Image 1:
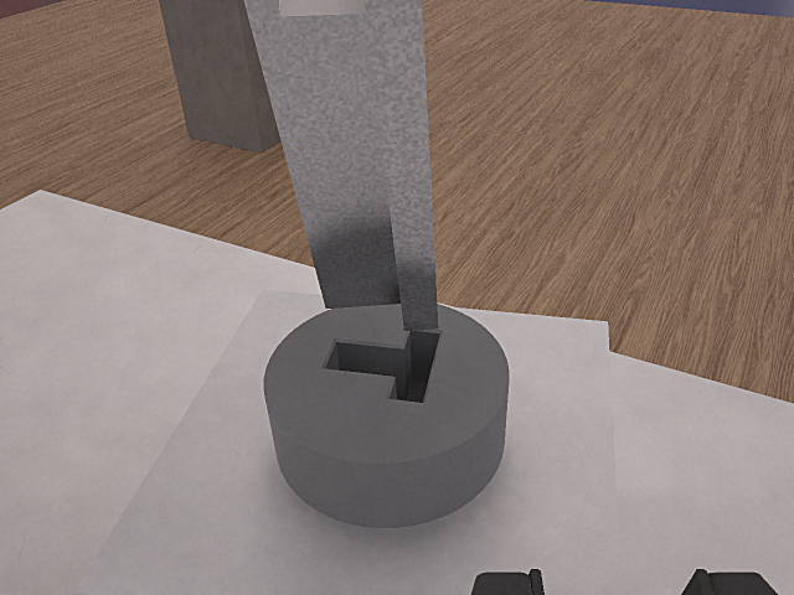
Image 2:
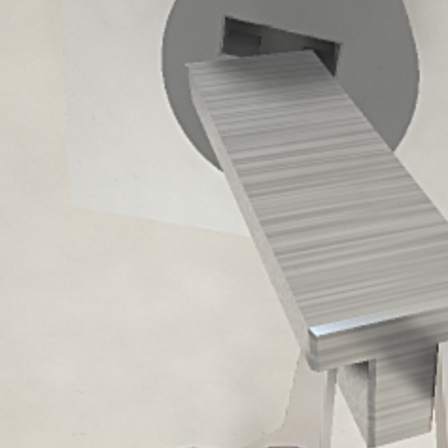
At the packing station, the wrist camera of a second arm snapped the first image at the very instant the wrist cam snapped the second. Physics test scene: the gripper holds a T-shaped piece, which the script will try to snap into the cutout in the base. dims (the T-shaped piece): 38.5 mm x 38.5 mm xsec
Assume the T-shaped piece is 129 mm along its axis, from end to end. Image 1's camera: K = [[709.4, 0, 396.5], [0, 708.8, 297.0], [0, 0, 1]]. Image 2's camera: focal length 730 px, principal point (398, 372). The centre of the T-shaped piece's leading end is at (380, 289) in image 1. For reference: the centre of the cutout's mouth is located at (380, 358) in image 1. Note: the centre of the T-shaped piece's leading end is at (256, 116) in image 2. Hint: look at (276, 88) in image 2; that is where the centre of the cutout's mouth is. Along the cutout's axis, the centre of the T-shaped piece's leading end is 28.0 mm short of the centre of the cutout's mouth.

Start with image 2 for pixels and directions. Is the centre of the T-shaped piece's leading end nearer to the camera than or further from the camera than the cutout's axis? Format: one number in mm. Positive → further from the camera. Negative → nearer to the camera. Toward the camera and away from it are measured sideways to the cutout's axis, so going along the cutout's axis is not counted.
0
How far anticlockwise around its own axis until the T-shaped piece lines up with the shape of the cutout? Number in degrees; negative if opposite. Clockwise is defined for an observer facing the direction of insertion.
-13
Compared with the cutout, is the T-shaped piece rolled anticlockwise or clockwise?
Anticlockwise
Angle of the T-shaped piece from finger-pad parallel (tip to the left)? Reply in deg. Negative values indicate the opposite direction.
21
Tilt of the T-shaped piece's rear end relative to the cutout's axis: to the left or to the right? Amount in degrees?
Right, 18°
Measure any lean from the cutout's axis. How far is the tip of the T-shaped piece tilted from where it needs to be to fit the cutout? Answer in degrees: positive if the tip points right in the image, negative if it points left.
-18°
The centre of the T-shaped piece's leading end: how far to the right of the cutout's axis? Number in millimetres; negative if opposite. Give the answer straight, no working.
-5
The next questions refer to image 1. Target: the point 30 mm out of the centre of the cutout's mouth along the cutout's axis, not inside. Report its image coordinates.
(376, 293)
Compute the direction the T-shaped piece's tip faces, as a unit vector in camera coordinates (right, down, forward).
[0.07, 0.60, 0.80]
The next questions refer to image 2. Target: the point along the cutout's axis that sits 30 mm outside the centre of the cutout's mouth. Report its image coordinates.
(271, 123)
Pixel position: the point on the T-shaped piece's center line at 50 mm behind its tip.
(298, 192)
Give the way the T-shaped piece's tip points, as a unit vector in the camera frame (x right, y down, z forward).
[-0.37, -0.66, 0.66]
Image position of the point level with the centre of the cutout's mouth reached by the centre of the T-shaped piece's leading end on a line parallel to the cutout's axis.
(262, 83)
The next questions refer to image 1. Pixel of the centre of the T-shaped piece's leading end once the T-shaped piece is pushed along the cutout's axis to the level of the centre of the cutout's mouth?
(384, 350)
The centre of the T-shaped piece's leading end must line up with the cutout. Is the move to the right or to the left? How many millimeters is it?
Left, 2 mm
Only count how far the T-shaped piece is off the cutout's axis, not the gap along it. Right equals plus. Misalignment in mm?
2 mm
